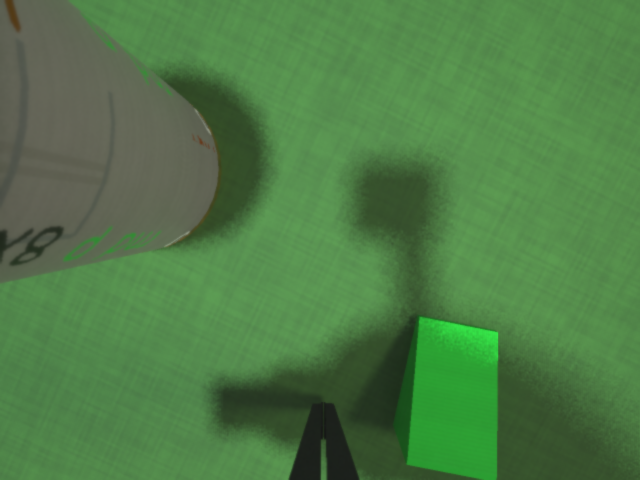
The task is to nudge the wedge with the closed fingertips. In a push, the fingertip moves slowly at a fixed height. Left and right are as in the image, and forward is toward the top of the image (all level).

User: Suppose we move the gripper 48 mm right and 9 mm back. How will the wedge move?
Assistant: It slides, and turns counterclockwise by about 40° (seen from above).

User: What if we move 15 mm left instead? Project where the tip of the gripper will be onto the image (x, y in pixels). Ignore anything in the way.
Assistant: (287, 408)
